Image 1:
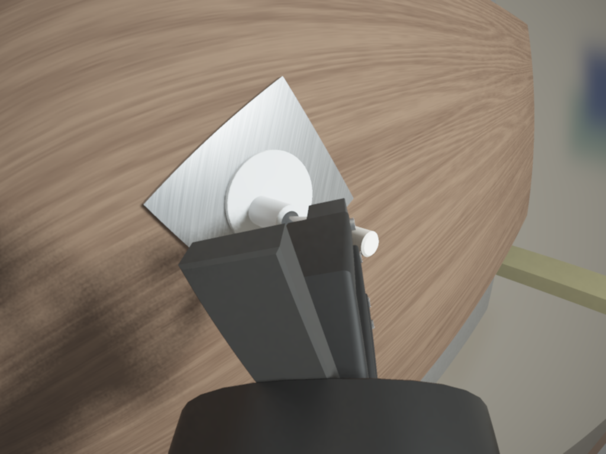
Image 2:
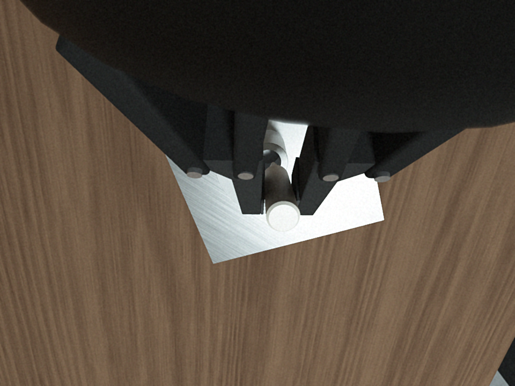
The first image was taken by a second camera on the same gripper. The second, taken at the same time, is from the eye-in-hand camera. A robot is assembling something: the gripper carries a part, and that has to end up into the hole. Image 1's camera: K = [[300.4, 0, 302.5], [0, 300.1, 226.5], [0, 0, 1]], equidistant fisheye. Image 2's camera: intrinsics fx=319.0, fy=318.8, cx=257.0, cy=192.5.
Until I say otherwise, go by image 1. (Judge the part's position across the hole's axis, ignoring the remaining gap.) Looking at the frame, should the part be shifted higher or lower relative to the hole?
Lower

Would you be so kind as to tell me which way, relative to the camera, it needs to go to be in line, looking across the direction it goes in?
Away from the camera

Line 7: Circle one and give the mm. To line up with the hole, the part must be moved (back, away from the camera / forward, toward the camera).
Back, away from the camera, 1.5 mm

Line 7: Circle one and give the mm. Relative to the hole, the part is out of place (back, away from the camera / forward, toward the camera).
Forward, toward the camera, 1.5 mm
